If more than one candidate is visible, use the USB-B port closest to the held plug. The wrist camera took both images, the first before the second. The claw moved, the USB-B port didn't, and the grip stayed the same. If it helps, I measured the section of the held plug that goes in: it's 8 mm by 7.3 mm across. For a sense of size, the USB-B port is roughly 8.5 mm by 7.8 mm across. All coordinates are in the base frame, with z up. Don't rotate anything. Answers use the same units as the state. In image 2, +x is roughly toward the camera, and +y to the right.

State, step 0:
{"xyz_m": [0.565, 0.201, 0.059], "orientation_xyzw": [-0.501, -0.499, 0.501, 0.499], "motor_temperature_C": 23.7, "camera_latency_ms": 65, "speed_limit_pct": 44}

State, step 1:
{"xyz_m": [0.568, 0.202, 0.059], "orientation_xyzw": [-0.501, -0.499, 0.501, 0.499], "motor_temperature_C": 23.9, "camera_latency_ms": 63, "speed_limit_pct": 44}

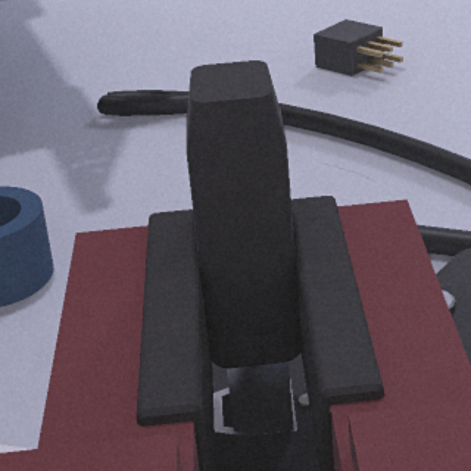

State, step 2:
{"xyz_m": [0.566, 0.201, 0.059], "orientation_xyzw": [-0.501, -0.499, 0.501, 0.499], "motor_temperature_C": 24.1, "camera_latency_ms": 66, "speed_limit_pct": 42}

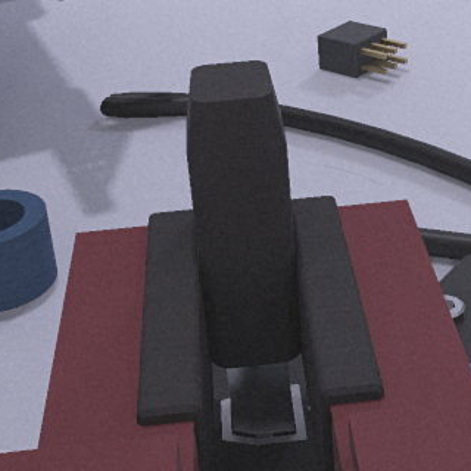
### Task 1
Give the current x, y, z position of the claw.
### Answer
[0.566, 0.201, 0.059]
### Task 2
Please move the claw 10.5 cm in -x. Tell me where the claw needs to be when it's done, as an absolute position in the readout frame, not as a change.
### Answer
[0.461, 0.201, 0.059]
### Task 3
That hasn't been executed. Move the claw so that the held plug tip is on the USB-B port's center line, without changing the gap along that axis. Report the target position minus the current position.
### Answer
[0.000, 0.000, 0.000]
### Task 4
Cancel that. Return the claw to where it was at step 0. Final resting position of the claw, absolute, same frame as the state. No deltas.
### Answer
[0.565, 0.201, 0.059]
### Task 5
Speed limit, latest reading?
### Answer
42%
